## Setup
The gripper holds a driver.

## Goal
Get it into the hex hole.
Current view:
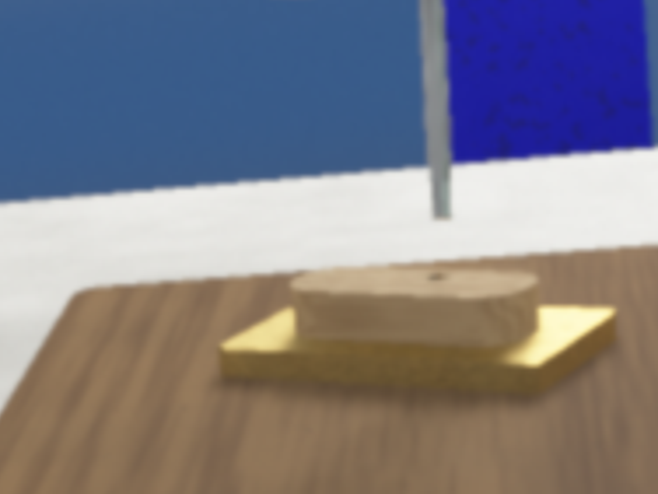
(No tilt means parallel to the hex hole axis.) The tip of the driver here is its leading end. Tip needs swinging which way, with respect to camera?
Away from the camera.
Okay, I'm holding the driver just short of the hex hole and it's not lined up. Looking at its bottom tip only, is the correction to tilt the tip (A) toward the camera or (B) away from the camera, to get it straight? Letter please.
B
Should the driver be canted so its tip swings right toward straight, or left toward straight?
Right
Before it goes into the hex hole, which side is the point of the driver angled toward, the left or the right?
It's angled toward the left.
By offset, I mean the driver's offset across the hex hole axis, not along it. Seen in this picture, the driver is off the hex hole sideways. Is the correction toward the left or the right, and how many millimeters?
Toward the left, 2.1 mm
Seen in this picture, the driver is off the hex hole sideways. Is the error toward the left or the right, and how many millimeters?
Toward the right, 2.1 mm
